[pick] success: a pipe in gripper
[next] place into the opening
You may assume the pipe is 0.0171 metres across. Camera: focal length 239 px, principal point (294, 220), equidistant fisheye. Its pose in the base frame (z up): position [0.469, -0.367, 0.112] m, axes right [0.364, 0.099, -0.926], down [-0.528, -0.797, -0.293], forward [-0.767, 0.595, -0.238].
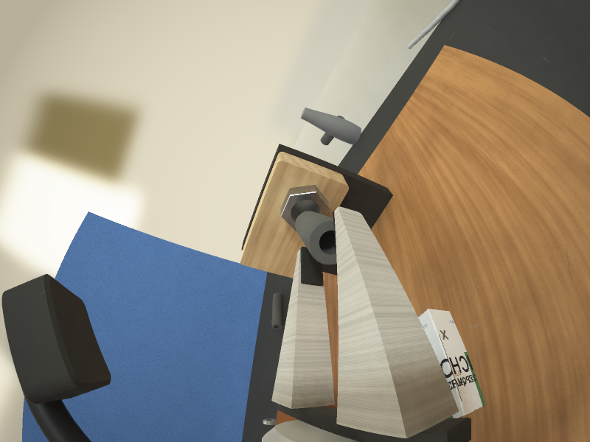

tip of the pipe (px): (308, 224)
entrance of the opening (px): (305, 212)
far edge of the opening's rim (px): (307, 225)
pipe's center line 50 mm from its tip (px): (325, 237)
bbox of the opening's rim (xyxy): [290, 199, 320, 225]
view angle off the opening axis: 33°
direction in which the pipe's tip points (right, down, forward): [-0.07, -0.09, 0.99]
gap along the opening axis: 12.5 mm
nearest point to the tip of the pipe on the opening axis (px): (307, 223)
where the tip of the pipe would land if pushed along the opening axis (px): (307, 213)
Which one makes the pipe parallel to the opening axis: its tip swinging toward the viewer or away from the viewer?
toward
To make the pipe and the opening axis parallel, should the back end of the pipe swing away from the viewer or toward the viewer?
away
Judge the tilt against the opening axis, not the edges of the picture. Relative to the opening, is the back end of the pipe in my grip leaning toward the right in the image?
Yes
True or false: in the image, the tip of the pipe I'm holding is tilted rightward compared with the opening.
False
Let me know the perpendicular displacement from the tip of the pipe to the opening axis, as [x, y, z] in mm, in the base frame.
[0.3, 0.1, 1.2]
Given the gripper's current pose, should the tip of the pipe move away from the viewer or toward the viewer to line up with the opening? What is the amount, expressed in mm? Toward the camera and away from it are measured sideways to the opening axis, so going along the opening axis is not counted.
toward, 0.8 mm
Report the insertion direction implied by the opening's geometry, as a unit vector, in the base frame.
[-0.35, 0.94, 0.00]
